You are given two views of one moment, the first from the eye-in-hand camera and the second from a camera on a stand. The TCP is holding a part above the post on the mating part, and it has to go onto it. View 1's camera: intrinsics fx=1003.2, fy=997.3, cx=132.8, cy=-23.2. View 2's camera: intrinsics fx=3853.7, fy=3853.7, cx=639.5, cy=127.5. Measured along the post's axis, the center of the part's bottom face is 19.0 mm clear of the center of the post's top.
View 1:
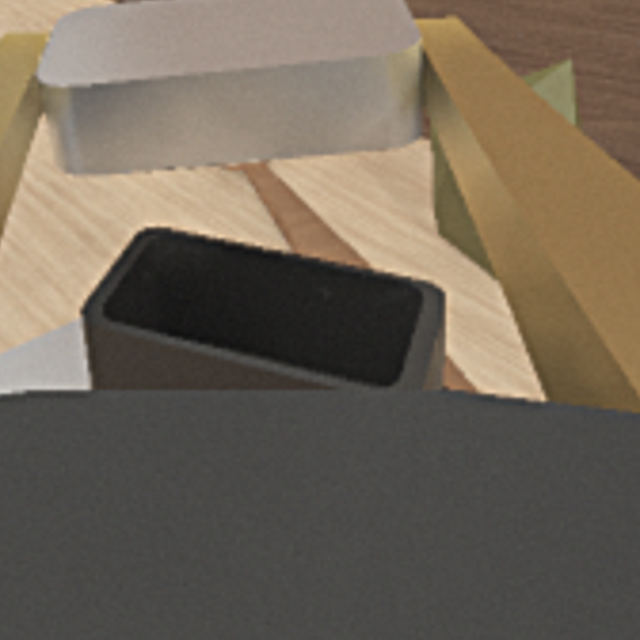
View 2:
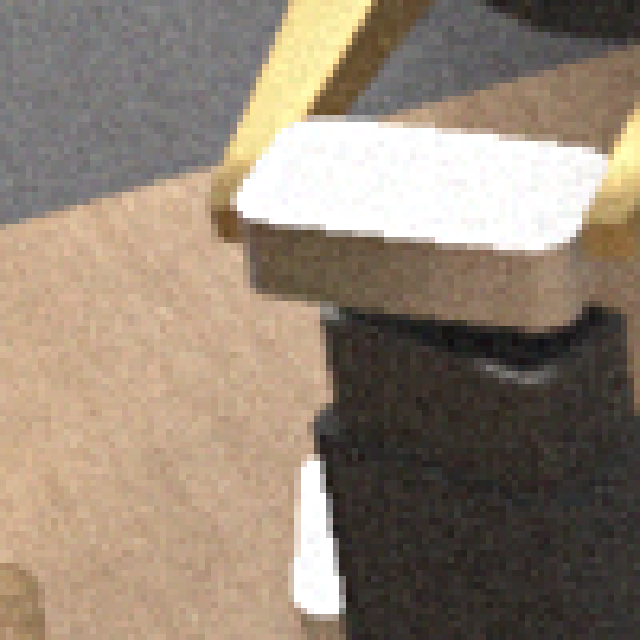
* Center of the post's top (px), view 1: [260, 302]
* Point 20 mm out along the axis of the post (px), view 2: [455, 198]
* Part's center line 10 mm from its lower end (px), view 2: [426, 205]
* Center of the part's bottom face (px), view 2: [431, 264]
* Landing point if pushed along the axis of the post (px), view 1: [241, 225]
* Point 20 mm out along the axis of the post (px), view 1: [253, 174]
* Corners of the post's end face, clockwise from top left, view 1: [143, 222], [450, 285], [417, 408], [71, 319]
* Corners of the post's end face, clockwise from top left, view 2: [309, 311], [407, 245], [635, 316], [539, 387]
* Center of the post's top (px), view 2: [470, 313]

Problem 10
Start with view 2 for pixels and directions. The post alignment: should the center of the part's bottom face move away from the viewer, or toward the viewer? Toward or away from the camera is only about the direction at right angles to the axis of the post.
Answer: Away

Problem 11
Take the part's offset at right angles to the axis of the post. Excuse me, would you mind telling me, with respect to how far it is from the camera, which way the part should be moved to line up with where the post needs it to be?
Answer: Farther from the camera
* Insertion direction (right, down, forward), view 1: [0.09, 0.93, 0.36]

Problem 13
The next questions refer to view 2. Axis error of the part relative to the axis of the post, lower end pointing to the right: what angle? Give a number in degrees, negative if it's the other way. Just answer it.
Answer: -2.5
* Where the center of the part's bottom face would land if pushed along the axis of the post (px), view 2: [446, 375]

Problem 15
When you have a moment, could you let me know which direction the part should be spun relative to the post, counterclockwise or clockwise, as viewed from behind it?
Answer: Clockwise

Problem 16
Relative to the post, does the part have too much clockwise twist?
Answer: No.
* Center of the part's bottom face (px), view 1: [234, 114]

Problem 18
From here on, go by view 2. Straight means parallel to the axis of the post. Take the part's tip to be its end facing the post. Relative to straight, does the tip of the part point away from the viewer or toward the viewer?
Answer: away
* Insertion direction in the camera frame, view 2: [0.09, 0.88, 0.46]
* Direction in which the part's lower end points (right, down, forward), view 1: [0.14, 0.93, 0.33]

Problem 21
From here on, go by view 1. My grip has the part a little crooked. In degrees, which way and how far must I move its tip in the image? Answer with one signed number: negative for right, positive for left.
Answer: 3.3°

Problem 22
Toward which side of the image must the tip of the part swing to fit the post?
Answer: Left
